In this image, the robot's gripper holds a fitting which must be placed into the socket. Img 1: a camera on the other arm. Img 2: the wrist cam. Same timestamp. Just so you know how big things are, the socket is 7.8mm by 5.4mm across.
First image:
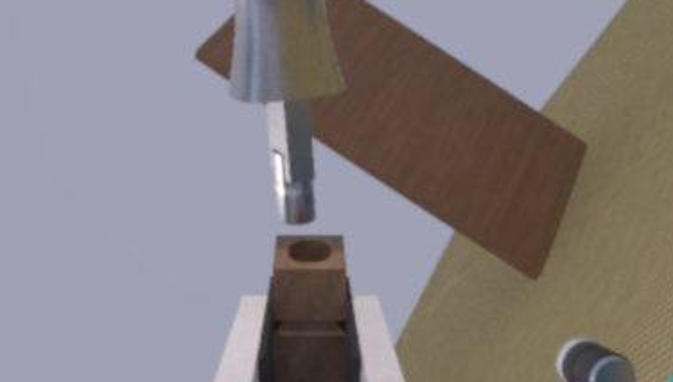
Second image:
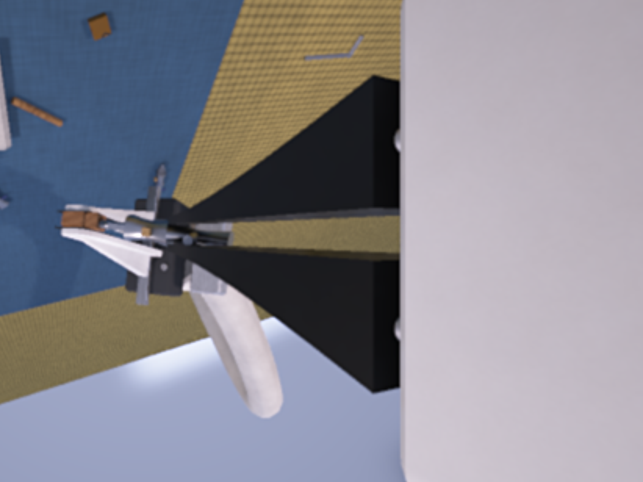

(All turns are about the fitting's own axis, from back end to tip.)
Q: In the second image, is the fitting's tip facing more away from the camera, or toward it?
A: Away
